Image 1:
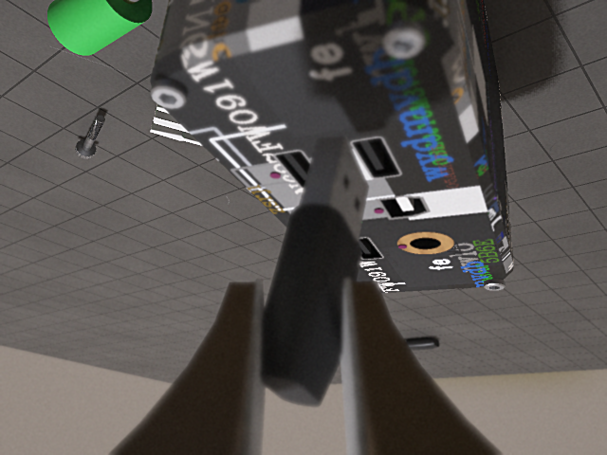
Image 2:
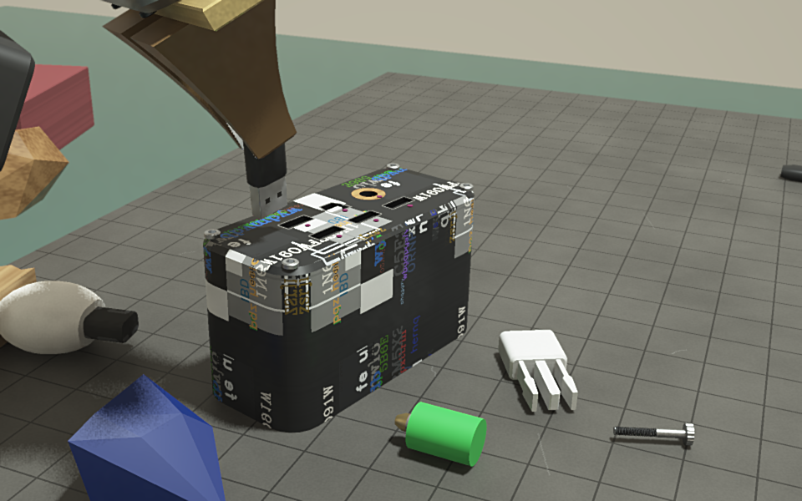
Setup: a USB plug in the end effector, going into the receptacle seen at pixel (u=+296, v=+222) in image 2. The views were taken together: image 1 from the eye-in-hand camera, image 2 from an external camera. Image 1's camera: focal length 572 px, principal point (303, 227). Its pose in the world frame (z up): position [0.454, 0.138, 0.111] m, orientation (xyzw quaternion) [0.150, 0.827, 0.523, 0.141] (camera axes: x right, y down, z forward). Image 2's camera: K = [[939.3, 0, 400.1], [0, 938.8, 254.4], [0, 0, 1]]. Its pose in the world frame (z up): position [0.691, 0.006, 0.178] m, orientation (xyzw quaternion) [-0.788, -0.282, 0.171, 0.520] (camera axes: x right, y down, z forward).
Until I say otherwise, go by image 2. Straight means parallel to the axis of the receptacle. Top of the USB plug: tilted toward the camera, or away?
Toward
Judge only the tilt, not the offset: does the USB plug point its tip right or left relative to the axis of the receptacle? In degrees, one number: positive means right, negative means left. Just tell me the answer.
2
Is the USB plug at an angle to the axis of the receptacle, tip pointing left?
No
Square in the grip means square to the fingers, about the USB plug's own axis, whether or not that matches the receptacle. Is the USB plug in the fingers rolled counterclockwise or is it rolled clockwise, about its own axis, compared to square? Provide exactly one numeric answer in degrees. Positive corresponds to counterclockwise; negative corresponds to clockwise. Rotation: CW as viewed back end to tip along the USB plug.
21
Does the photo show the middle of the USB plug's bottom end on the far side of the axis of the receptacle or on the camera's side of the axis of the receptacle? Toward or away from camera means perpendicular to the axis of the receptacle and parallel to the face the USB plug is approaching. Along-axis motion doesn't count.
Camera's side
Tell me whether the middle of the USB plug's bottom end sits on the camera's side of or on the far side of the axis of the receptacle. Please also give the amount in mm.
Camera's side, 10 mm
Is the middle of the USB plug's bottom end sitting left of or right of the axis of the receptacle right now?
Left
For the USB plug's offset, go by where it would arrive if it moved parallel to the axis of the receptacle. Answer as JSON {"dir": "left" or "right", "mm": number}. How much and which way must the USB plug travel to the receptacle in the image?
{"dir": "right", "mm": 9}
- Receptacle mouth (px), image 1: (376, 158)
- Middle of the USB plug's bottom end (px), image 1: (344, 162)
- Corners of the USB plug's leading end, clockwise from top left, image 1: (316, 137), (346, 134), (369, 186), (342, 187)
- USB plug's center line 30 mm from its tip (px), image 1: (299, 354)
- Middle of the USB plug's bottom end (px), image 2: (270, 210)
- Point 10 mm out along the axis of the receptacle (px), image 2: (295, 194)
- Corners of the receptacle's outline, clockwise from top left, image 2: (278, 225), (303, 215), (314, 218), (288, 229)
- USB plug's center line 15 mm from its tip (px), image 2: (266, 170)
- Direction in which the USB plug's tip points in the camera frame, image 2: [0.00, 0.83, 0.56]
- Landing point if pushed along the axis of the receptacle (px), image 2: (270, 233)
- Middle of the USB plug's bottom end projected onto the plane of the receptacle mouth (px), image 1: (346, 117)
